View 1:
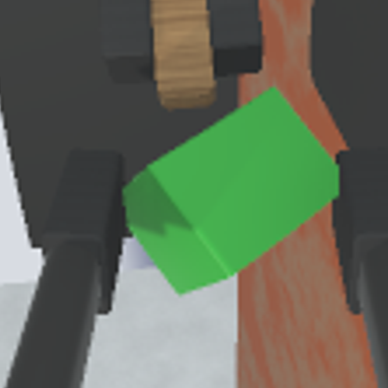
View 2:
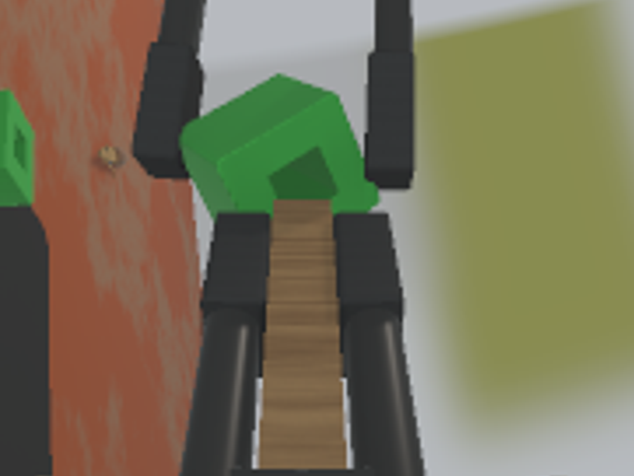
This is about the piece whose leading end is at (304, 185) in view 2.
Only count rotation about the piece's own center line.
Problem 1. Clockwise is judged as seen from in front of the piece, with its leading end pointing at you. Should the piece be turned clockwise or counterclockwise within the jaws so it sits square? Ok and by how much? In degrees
24.6° clockwise
